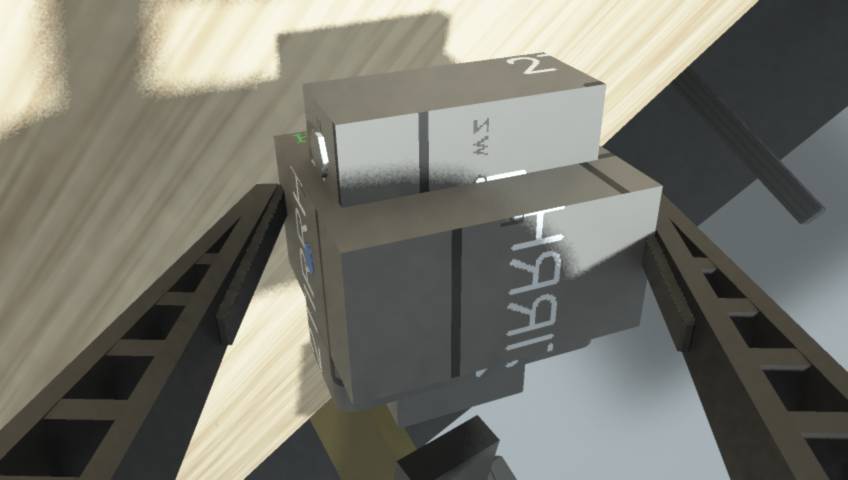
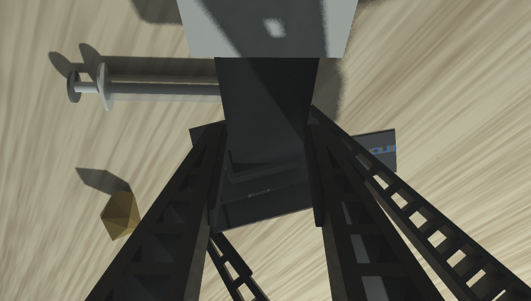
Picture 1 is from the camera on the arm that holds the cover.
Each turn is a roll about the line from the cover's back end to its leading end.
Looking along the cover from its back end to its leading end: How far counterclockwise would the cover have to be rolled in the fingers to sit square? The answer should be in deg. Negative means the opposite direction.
-24
